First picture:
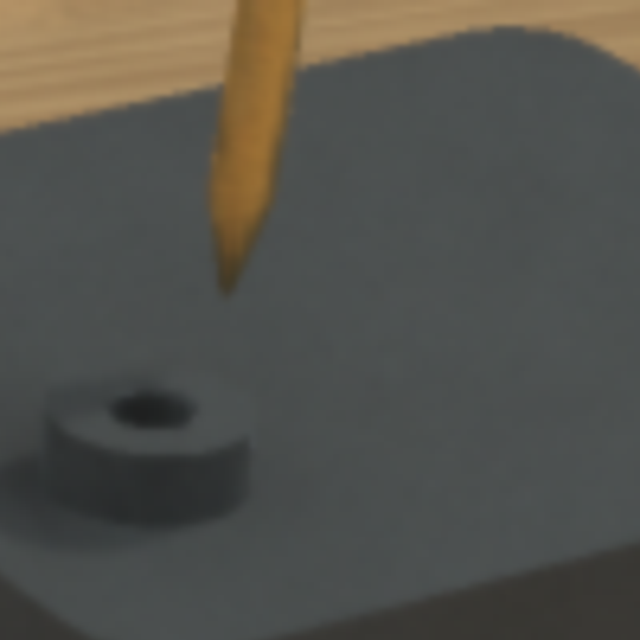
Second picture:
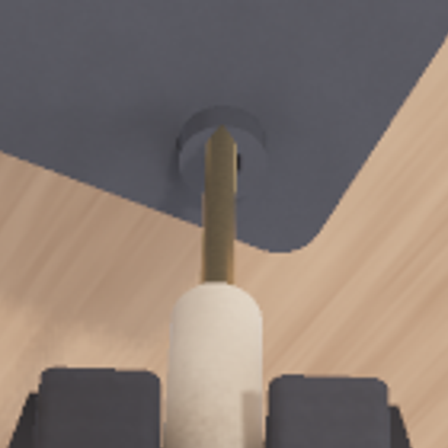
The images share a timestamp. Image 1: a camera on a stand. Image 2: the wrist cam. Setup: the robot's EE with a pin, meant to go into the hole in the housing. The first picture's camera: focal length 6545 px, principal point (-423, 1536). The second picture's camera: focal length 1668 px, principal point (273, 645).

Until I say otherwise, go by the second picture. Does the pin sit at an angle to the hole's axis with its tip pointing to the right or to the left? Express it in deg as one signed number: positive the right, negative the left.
1

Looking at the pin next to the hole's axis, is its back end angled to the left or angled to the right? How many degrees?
1 degree left

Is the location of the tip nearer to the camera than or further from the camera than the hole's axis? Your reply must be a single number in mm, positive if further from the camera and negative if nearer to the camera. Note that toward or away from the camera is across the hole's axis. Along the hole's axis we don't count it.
-7

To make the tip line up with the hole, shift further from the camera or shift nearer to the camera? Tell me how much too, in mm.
7 mm further

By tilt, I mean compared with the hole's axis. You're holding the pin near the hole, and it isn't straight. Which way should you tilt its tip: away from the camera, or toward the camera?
toward
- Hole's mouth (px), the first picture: (151, 408)
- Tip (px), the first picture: (225, 297)
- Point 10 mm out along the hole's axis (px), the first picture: (172, 192)
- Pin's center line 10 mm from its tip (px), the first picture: (260, 71)
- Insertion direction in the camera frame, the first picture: [-0.04, 0.81, 0.58]
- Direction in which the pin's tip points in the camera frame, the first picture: [-0.11, 0.89, 0.44]
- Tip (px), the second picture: (221, 126)
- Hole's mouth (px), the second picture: (223, 164)
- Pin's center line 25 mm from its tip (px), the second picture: (218, 256)
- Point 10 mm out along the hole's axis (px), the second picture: (225, 227)
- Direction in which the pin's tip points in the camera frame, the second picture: [-0.01, -0.68, 0.73]
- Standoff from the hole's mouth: 3 mm
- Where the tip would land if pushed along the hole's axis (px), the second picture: (221, 109)
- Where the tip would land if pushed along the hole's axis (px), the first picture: (219, 355)

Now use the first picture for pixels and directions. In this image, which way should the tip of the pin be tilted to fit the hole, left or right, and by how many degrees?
Right, 3 degrees

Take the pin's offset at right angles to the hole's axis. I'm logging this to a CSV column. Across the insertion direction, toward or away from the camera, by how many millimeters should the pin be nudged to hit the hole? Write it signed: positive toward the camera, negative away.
6
